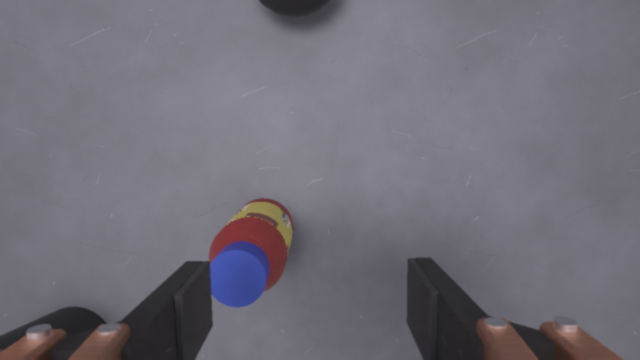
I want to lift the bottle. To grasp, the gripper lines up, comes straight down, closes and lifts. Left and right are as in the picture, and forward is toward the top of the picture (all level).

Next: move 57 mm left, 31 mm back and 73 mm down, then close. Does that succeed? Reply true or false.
false

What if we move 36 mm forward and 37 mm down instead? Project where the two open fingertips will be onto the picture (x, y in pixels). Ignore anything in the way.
(230, 177) and (391, 175)

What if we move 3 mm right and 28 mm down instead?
(235, 267) and (399, 265)
